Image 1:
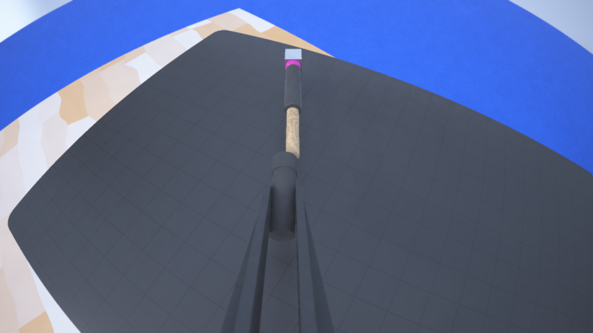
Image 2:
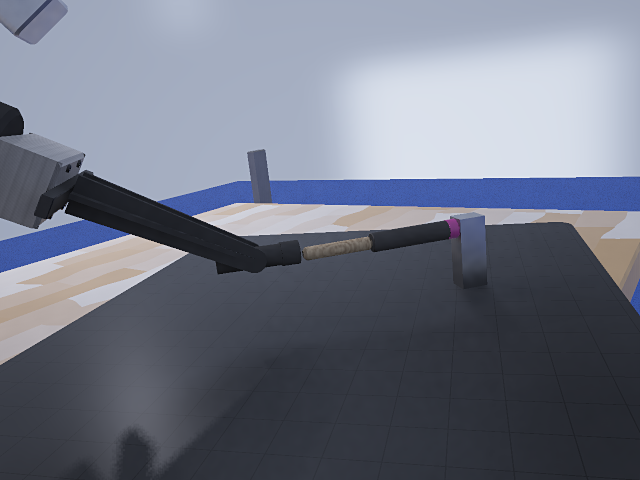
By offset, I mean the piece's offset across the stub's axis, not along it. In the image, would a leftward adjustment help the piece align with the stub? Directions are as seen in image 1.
No
